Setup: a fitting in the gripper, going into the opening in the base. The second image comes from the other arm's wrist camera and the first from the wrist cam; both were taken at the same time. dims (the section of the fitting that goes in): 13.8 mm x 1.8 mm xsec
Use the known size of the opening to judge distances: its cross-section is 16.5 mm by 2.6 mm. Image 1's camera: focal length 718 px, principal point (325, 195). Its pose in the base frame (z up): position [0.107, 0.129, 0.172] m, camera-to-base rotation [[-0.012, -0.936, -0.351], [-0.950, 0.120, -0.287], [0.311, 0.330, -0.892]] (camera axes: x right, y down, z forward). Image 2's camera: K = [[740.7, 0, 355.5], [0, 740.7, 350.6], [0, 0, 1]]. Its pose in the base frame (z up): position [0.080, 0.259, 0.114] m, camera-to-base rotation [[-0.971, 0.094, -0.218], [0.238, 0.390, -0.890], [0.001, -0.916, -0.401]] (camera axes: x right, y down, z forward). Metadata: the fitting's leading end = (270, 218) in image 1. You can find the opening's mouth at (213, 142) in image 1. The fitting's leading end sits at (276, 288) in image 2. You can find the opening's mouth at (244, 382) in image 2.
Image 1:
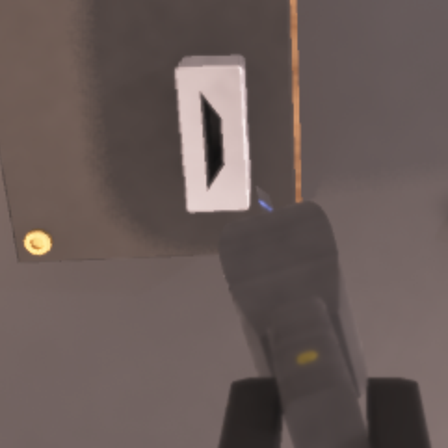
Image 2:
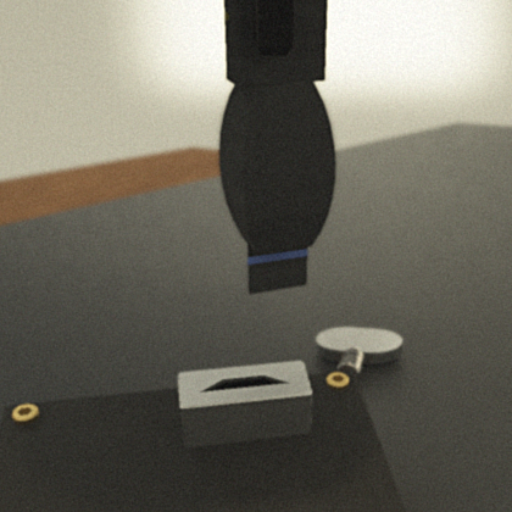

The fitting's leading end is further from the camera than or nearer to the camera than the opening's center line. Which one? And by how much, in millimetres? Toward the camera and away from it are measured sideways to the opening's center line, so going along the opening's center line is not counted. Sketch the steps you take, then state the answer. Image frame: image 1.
Image 1: tip at (270, 218), opening at (213, 142)
Image 2: tip at (276, 288), opening at (244, 382)
Let g be the gap along the axis, d the offset away from image 1's camera, and s the offset to the right in image 1
s ≈ 11.7 mm
In image 1 it looks 10.1 mm out along the axis: 0.29 g + 0.95 d - 0.14 s = 10.1
In image 2 it looks 20.5 mm out along the axis: 0.77 g - 0.05 d + 0.64 s = 20.5
Solving: g = 17.4 mm, d = 7.1 mm
Answer: 7.1 mm further
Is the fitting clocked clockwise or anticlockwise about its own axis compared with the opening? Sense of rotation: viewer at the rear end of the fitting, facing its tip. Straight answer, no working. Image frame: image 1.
anticlockwise
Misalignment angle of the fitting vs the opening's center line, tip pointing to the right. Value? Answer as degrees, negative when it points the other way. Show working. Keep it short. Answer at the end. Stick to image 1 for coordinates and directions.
Tip at (270, 218)
50 mm back along its center line: (320, 399)
If it were straight, that would be at (271, 395)
The difference has a component of 49.1 px to the right
At about 9.24 px/mm, that's 49.1 / 9.24 = 5.3 mm
Its rear end leans asin(5.3 / 50) = 6° that way, so its tip points to the left
Answer: -6
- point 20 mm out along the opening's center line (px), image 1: (204, 176)
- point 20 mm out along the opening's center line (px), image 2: (241, 307)
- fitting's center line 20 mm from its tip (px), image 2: (276, 201)
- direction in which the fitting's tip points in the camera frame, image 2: [-0.05, 0.86, 0.52]
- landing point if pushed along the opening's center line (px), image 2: (277, 350)
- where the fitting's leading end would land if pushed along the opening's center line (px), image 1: (270, 184)
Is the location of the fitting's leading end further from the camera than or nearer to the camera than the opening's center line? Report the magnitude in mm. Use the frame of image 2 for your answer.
11.4 mm further
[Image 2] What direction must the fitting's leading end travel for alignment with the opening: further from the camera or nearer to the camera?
nearer
